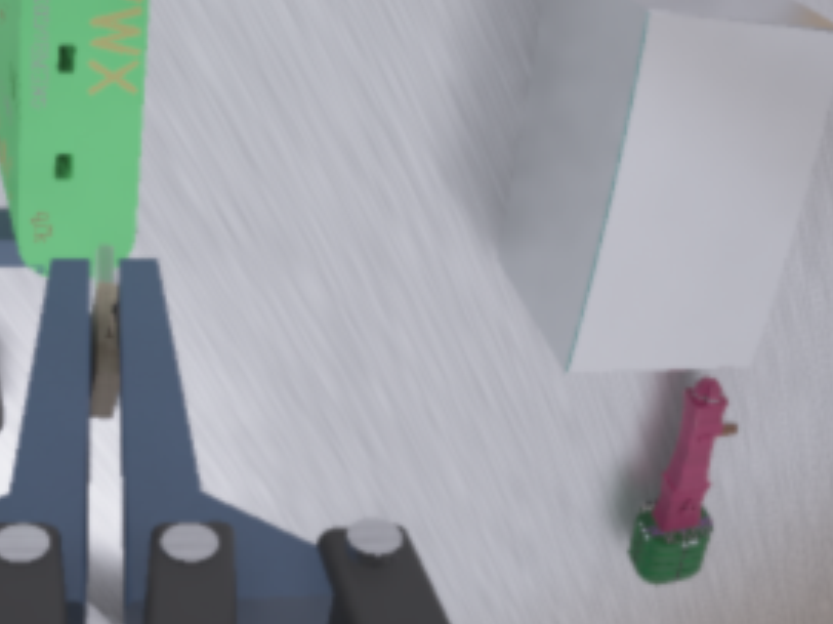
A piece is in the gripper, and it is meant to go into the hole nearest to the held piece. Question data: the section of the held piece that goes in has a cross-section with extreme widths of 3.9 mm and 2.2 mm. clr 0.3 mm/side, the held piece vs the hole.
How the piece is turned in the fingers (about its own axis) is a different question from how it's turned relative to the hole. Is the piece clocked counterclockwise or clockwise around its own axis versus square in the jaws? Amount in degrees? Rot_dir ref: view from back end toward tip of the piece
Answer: Hard to tell from this view: probably between 25 degrees clockwise and 8 degrees counterclockwise. I'd look again from closer, or from another side.
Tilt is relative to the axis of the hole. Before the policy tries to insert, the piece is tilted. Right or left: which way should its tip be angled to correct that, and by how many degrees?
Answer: Left, 9 degrees
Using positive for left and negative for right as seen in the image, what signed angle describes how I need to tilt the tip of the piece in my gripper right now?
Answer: 9°
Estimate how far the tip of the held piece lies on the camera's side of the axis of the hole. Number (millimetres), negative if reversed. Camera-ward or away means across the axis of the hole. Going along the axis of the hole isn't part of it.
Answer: -3.0
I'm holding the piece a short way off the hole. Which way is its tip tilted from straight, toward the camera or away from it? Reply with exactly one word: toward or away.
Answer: away
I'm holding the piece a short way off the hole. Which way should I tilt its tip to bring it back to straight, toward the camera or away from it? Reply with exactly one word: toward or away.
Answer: toward
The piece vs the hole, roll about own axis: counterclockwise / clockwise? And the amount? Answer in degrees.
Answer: Unclear from this view: probably between 12 degrees clockwise and 21 degrees counterclockwise. I'd look again from closer, or from another side.
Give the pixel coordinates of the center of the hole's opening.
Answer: [63, 167]
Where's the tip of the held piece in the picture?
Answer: [104, 256]
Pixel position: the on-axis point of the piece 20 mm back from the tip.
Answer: [104, 329]
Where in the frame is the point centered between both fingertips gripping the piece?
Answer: [104, 306]
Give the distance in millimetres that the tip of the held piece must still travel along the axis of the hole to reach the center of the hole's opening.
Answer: 25.2 mm
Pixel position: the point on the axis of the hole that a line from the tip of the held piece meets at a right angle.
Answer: [91, 241]
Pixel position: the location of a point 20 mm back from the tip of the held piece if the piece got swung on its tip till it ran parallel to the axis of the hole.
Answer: [133, 332]
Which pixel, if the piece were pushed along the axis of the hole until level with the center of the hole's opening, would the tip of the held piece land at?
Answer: [75, 181]
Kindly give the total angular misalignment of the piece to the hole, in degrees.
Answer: 10
